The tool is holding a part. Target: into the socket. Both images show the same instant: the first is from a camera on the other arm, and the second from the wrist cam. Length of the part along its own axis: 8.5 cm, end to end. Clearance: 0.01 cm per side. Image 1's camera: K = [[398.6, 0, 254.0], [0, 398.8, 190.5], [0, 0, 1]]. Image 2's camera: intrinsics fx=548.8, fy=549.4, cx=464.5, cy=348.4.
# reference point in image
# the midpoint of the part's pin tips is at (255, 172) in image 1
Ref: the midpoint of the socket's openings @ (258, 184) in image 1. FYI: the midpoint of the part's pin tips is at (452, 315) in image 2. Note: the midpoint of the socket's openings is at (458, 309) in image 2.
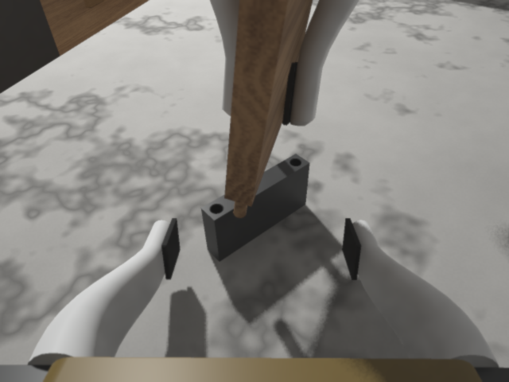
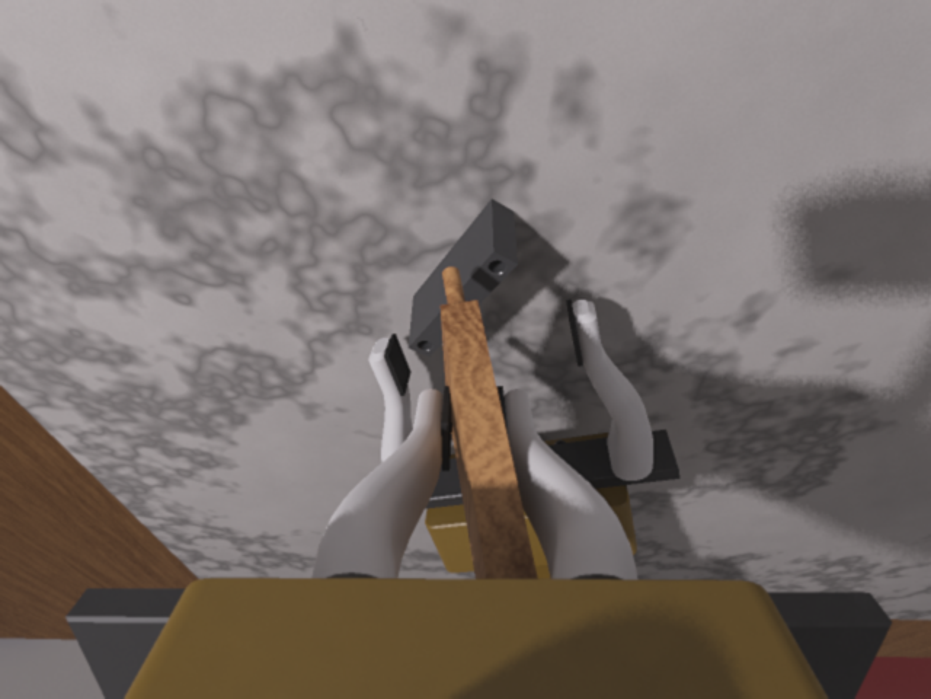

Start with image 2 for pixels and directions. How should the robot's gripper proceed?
Tilt the part's back end 10° left and 8° toward the camera, pivoting on its tip. Twist it 34° clockwise, as seen from its back end. Shift the part 2 mm right and 2 mm away from the camera. Then guide it straight in.
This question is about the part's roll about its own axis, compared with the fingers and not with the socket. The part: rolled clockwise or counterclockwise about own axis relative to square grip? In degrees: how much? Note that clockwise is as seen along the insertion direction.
1° clockwise
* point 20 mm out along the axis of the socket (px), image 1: (258, 143)
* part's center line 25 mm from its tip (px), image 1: (263, 127)
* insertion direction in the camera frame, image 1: [0.02, 0.73, 0.68]
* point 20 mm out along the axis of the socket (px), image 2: (457, 360)
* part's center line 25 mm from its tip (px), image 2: (465, 387)
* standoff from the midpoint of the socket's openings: 4 mm
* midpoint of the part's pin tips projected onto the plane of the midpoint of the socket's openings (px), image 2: (452, 305)
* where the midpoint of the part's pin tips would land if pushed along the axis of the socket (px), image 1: (255, 180)
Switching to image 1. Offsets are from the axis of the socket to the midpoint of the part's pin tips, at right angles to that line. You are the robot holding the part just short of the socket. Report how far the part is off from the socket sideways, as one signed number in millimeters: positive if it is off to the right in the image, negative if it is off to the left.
-1 mm
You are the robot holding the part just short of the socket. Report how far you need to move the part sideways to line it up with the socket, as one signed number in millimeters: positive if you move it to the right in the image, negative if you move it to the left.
+1 mm
